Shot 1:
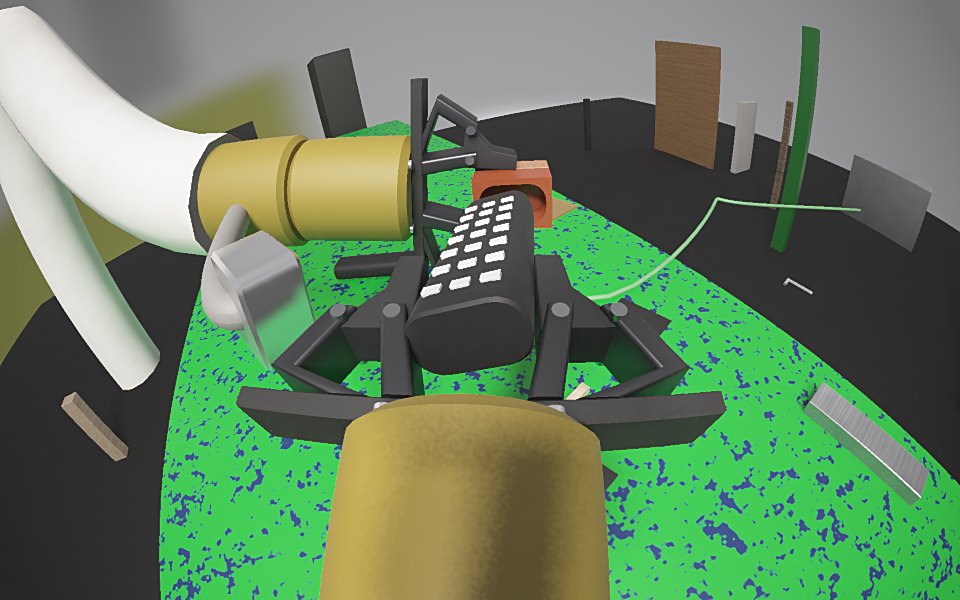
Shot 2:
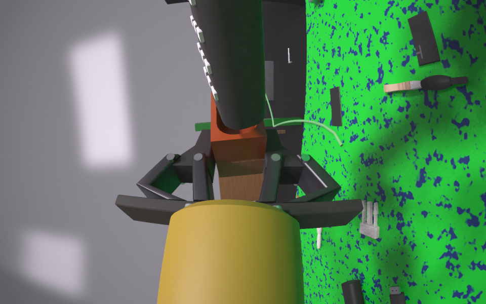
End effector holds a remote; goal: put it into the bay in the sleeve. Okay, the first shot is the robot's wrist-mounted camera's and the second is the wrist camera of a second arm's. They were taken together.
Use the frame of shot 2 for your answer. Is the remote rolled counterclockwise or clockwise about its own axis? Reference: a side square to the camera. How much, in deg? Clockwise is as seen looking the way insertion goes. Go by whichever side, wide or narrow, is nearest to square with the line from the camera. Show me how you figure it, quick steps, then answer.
Across its tip, its midline runs from (220, 110) to (256, 99)
Square to the camera, that would run from (219, 107) to (257, 102)
So it's rolled about 12° counterclockwise
Answer: Counterclockwise, 12 degrees

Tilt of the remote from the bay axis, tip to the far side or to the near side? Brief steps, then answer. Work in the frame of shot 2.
If it were straight, the remote would be seen about 49° from end-on
It's seen about 47° from end-on
Its back end leans 49 - 47 = 2° to the near side, so its tip points to the far side
Answer: Far side

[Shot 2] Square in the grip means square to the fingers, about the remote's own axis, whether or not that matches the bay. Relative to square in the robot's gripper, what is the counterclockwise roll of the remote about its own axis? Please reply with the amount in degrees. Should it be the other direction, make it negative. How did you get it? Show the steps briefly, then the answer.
Across its tip, its midline runs from (220, 110) to (256, 99)
Square in the fingers, that would run from (219, 107) to (257, 102)
So it's rolled about 16° counterclockwise
Answer: 16

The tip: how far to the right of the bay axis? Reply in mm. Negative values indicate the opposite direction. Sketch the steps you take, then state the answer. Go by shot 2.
Tip at (238, 104), bay at (235, 110)
Gap along the axis ≈ 9.4 mm
Pushed straight in, it lands at (239, 119)
Its miss has a component of 2.8 px right
Scale that way ≈ 1.97 px/mm
Offset = 2.8 / 1.97 = 1.4 mm
Answer: 1.4

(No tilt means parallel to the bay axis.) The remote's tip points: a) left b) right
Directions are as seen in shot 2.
b

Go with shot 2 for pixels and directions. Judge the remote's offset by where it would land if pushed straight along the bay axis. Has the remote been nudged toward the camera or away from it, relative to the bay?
Toward it

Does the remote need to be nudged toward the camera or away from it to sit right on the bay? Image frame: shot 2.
Away from it

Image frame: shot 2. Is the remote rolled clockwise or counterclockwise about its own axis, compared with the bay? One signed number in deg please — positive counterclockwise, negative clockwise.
13

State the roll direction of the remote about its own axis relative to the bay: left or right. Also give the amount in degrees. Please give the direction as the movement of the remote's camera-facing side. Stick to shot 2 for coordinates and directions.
Right, 13 degrees

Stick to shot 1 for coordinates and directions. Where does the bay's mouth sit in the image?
(512, 204)

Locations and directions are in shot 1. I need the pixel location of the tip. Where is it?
(499, 214)

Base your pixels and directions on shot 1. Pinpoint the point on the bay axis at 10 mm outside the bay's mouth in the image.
(512, 212)

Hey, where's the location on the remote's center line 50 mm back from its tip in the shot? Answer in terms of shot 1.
(488, 257)

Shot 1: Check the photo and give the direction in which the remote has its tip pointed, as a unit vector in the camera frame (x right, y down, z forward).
[0.12, -0.49, 0.86]

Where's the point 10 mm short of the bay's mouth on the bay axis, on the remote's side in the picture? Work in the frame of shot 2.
(234, 95)

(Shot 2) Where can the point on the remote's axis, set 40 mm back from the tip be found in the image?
(225, 22)

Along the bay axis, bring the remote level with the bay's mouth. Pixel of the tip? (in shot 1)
(499, 207)
